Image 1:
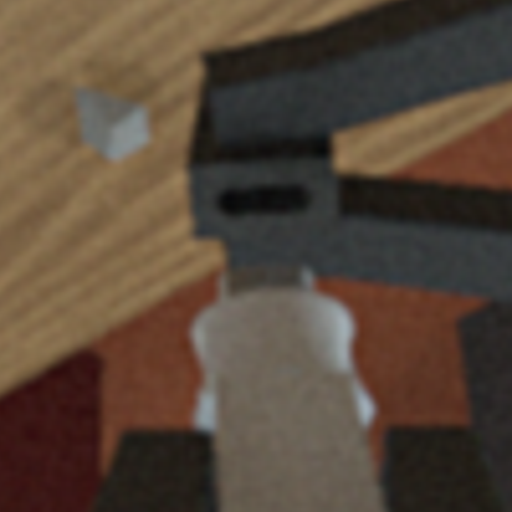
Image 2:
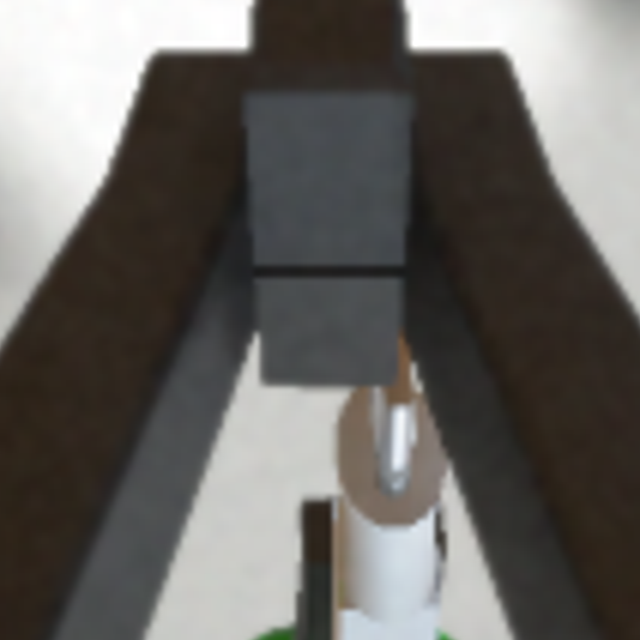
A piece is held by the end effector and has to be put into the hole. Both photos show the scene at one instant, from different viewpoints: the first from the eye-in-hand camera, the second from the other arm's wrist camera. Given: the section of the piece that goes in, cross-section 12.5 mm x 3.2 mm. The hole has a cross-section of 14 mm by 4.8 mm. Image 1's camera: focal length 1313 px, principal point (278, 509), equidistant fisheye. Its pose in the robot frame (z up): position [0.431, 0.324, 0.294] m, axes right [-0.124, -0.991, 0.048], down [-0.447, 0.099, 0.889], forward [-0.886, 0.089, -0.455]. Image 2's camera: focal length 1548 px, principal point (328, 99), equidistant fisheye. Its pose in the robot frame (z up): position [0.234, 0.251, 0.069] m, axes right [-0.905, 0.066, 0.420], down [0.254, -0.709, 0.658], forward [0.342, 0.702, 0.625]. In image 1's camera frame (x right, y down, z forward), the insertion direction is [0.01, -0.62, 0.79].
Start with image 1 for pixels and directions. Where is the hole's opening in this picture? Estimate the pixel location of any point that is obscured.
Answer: (263, 200)
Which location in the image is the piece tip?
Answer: (264, 276)
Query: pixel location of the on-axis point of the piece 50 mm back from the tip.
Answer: (294, 494)
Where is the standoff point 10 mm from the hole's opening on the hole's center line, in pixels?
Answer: (261, 230)
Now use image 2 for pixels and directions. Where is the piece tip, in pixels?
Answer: (394, 360)
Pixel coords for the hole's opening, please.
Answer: (328, 293)
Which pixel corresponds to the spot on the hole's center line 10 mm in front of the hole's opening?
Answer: (328, 355)
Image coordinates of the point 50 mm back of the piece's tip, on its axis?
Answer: (381, 615)
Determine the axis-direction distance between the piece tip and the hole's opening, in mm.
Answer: 11 mm
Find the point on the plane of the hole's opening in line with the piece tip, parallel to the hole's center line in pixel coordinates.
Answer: (398, 292)
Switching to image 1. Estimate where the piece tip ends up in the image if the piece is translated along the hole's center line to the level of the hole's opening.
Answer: (266, 240)
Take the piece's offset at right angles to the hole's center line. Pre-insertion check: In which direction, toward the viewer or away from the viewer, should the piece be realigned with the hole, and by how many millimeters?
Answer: Toward the viewer, 6 mm
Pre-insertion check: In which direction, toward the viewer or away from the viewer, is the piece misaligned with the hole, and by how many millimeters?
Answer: Away from the viewer, 6 mm
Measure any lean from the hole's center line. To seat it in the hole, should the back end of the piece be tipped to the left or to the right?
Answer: left
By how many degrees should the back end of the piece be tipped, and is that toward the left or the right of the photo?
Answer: 5°, toward the left.
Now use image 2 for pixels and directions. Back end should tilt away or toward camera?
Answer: away
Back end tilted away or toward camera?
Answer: toward
